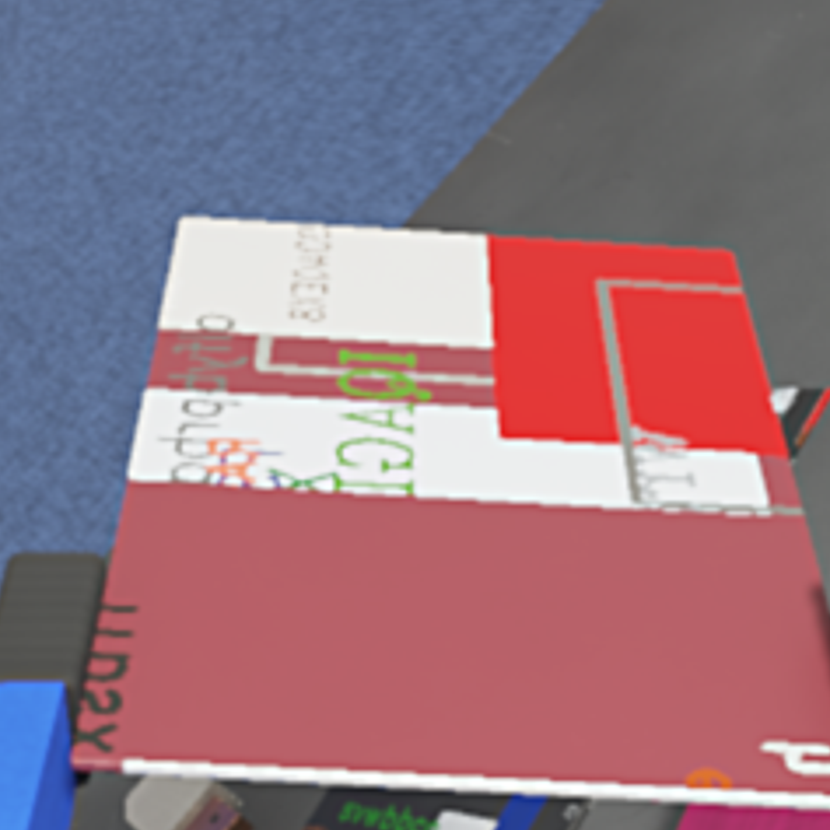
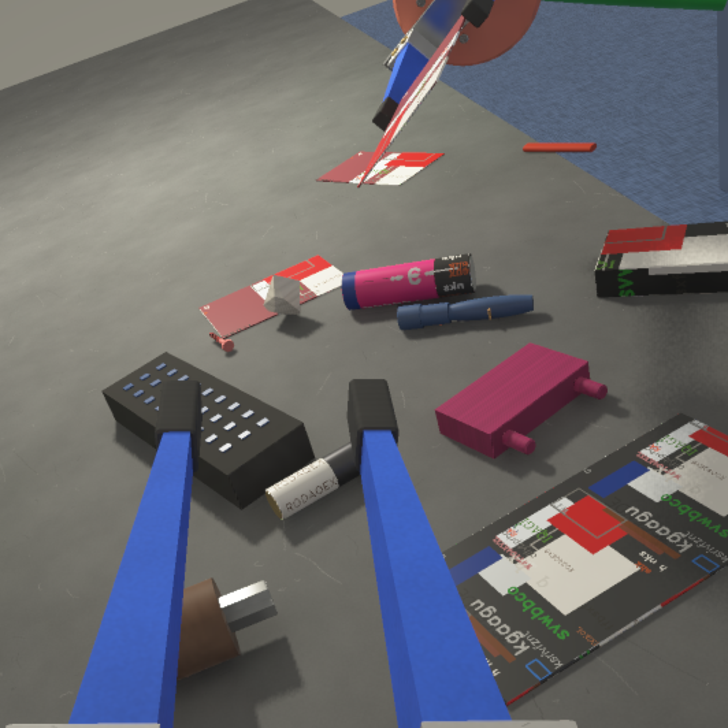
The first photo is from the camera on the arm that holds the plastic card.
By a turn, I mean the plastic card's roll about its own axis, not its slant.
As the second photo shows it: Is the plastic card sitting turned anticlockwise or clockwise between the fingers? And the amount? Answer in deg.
Anticlockwise, 4°
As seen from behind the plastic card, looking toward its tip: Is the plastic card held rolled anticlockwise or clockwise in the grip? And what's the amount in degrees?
Clockwise, 4°
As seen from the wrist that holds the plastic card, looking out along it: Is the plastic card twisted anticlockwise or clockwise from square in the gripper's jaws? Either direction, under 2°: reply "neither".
Clockwise
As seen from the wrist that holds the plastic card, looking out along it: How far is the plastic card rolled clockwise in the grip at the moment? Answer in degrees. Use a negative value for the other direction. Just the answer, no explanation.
4
